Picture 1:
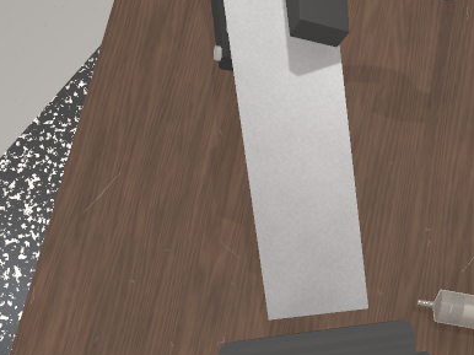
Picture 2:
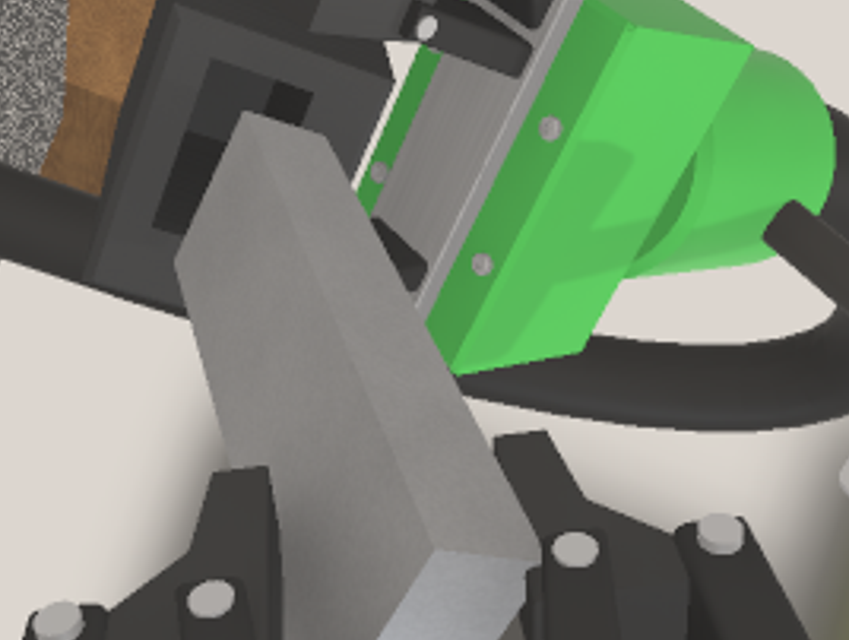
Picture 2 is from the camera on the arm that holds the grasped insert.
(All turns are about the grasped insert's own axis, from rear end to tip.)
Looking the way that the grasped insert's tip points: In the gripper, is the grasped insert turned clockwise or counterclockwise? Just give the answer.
clockwise
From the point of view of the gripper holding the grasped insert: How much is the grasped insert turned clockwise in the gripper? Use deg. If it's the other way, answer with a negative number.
32
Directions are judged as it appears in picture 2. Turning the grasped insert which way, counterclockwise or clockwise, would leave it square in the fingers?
counterclockwise
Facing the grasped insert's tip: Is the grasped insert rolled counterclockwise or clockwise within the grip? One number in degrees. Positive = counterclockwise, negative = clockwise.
32
